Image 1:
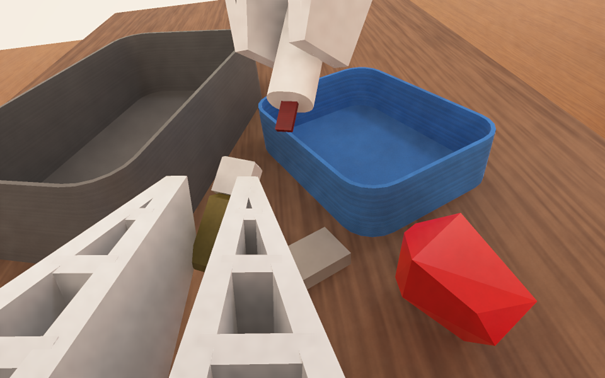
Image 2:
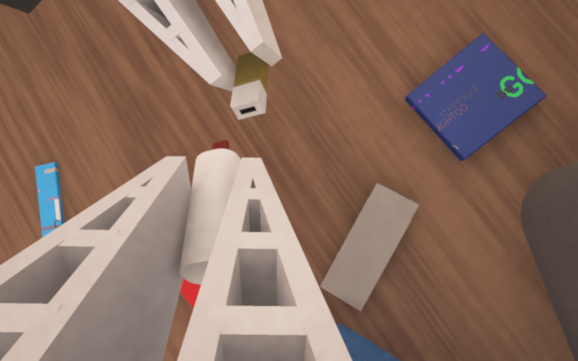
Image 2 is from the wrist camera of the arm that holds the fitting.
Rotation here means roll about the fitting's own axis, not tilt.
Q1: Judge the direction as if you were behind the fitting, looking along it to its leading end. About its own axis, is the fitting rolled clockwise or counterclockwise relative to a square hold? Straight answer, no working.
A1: Counterclockwise
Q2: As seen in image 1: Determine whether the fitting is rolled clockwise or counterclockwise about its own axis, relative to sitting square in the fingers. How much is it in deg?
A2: 16.0° clockwise
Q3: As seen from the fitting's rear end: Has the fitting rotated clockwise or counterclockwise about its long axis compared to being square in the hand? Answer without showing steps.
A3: Counterclockwise
